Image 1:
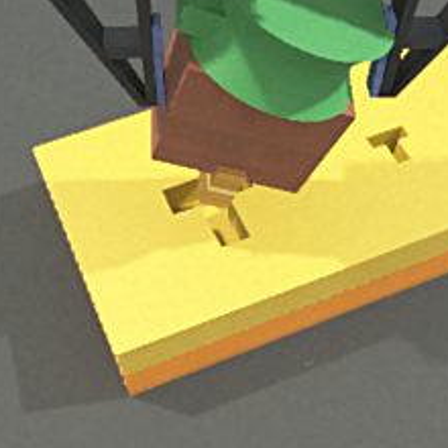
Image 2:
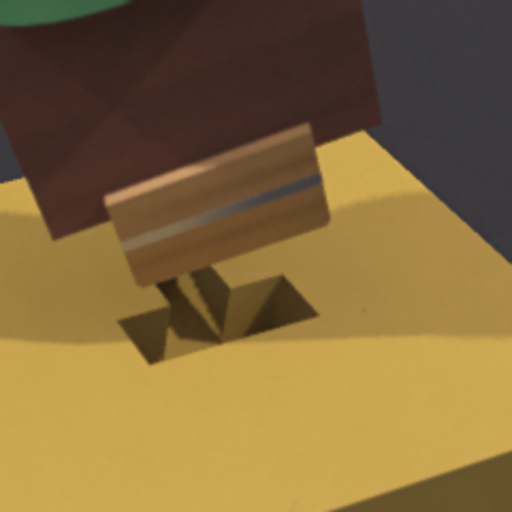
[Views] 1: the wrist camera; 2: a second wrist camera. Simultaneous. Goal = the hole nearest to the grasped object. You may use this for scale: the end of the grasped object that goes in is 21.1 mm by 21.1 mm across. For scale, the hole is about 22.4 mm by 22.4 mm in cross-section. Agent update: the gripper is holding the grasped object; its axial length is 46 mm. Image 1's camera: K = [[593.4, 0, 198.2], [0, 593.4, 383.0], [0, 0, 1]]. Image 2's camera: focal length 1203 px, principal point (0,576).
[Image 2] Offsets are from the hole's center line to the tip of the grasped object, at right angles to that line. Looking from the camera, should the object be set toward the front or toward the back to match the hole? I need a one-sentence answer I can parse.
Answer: It should be set toward the back.
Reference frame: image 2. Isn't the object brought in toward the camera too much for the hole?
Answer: Yes
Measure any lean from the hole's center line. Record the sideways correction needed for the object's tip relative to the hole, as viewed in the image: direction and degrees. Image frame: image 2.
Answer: Left, 21°
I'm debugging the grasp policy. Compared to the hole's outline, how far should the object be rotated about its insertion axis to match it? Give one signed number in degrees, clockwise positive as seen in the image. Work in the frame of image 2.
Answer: -21°
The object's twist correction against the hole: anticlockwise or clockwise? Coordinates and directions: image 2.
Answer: The twist correction is anticlockwise.
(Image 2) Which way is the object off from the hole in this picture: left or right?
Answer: right
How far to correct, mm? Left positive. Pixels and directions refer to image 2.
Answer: 2.0 mm
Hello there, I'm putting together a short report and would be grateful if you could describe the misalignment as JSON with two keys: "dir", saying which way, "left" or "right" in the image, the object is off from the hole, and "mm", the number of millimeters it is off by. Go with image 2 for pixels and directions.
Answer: {"dir": "right", "mm": 2.0}
